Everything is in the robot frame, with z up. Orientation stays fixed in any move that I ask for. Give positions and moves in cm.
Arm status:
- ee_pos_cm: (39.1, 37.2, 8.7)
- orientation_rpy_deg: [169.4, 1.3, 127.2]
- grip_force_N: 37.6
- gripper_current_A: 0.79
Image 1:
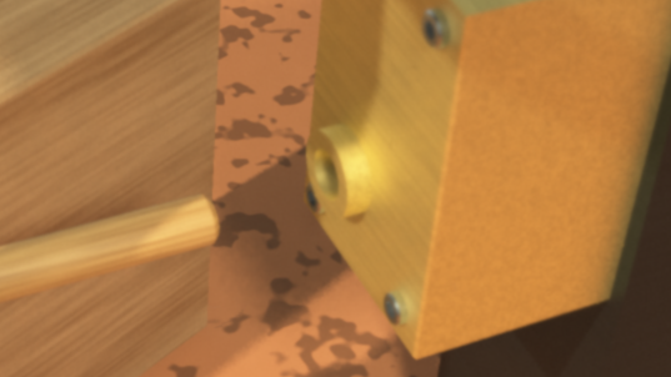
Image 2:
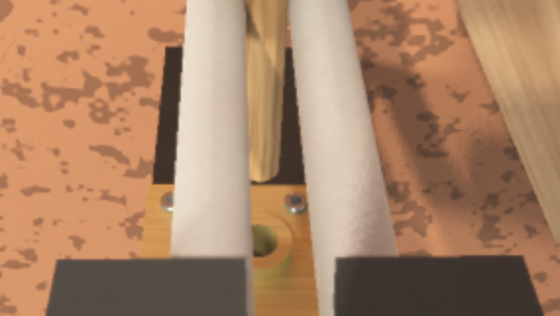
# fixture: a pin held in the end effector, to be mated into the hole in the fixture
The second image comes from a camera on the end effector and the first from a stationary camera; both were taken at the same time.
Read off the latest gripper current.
0.79 A

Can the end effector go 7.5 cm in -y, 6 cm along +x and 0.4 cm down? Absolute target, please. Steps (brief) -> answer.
Now at (39.1, 37.2, 8.7)
Move by (6.0, -7.5, -0.4)
x: 39.1 + 6.0 = 45.1
y: 37.2 - 7.5 = 29.7
z: 8.7 - 0.4 = 8.3
Answer: (45.1, 29.7, 8.3)
